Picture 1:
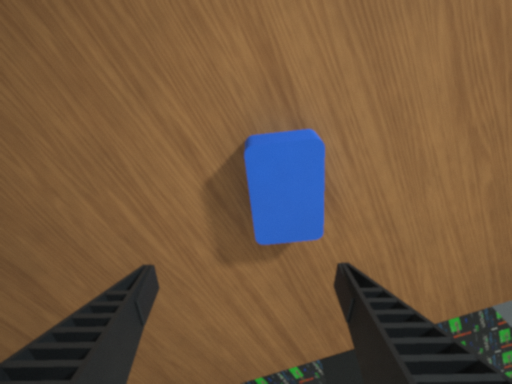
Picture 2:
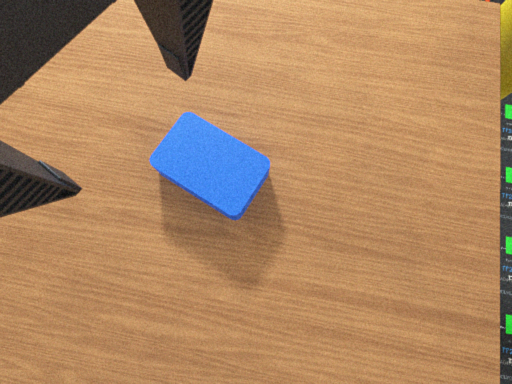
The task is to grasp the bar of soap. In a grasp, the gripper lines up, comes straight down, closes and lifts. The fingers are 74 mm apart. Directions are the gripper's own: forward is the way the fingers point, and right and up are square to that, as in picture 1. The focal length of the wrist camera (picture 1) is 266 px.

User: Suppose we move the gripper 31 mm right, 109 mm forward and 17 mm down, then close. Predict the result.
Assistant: It's held firmly, and lifts cleanly.

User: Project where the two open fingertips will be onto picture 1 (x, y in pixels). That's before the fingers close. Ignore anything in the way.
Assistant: (242, 190) and (333, 190)
